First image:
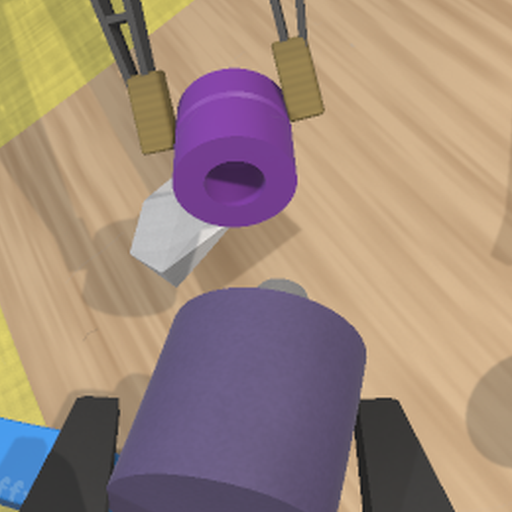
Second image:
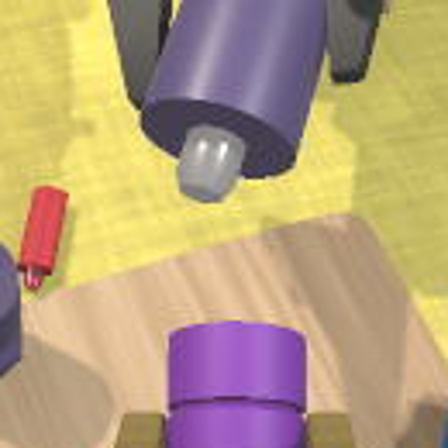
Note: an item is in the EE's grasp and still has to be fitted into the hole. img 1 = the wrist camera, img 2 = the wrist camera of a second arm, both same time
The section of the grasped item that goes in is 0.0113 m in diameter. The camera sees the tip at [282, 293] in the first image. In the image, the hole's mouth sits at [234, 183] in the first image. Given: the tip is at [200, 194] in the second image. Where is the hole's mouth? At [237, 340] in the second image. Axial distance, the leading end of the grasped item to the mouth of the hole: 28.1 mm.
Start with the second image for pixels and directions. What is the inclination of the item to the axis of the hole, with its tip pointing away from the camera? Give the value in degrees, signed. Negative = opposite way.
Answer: 2
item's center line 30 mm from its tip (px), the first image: [239, 448]
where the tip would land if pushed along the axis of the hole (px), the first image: [273, 182]
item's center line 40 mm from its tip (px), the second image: [255, 18]
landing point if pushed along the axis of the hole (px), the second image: [196, 342]

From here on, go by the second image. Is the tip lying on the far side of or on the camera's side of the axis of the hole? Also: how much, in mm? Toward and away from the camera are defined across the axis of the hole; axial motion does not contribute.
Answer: far side, 2.1 mm

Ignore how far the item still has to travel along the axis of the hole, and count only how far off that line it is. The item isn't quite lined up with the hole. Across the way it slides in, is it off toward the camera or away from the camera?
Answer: away

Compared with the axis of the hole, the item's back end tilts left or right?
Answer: right

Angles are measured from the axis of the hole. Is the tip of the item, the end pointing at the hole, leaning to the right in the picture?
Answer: No
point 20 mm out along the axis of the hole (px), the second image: [238, 231]

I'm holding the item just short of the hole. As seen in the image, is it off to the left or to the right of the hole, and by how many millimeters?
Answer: To the left, 7.1 mm

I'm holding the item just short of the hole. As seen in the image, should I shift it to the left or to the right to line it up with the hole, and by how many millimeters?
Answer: To the right, 7.1 mm
